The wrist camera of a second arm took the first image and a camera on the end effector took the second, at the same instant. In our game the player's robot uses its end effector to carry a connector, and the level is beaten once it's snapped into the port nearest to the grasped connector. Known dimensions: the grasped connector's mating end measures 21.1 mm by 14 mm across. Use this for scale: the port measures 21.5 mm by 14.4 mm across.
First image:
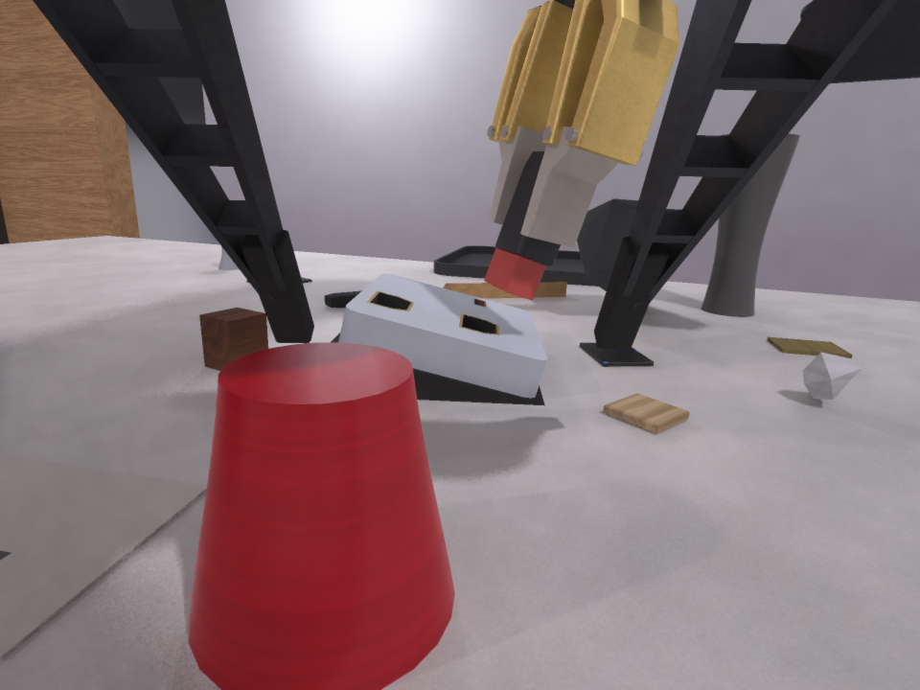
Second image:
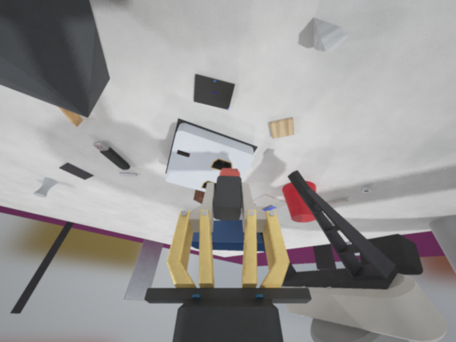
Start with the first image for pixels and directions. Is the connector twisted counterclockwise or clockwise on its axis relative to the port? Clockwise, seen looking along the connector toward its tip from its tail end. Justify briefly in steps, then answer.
Across its tip, its midline runs from x=494, y=286 to x=524, y=296
Matched to the port, that would run from x=492, y=285 to x=526, y=297
So it's rolled about 22° counterclockwise
=> counterclockwise
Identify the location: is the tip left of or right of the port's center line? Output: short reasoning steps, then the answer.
Tip at x=509, y=291, port at x=479, y=324
Gap along the axis ≈ 17.6 mm
Pushed straight in, it lands at x=497, y=333
Its miss has a component of 19.1 px right
Scale that way ≈ 2.46 px/mm
Offset = 19.1 / 2.46 = 7.8 mm
=> right
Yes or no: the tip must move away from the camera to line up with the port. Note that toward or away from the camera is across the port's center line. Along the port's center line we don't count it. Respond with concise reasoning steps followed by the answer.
The first image: tip at x=509, y=291, port at x=479, y=324
The second image: tip at x=229, y=173, port at x=222, y=165
Let g be the gap along the axis, d the offset away from the first image's camera, and s the offset to the right in the first image
s ≈ 7.8 mm
In the first image it looks 15.9 mm out along the axis: 0.97 g + 0.24 d = 15.9
In the second image it looks 8.0 mm across the axis (right is positive): -0.91 d + 0.41 s = 8.0
Solving: g = 17.7 mm, d = -5.3 mm
=> yes
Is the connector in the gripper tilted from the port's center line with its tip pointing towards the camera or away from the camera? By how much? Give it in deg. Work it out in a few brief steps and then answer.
If it were straight, the connector would be seen about 80° from end-on
It's seen about 87° from end-on
Its tail end leans 87 - 80 = 7° away from the camera, so its tip points towards the camera
=> 7 degrees towards
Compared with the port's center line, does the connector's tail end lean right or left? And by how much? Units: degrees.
4 degrees right
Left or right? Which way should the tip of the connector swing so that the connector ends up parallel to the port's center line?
right
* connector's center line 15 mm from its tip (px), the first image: x=523, y=255
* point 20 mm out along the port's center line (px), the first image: x=492, y=278
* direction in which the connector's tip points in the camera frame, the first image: [-0.34, 0.92, 0.18]
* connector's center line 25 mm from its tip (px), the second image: x=228, y=190
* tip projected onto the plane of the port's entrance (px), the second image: x=229, y=162
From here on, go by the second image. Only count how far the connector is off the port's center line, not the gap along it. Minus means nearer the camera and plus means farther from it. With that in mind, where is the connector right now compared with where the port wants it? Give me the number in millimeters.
-4.7 mm
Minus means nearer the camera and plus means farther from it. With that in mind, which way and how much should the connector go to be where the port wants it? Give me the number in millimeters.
+4.7 mm
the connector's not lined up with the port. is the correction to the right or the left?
to the left
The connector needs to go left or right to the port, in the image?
Left
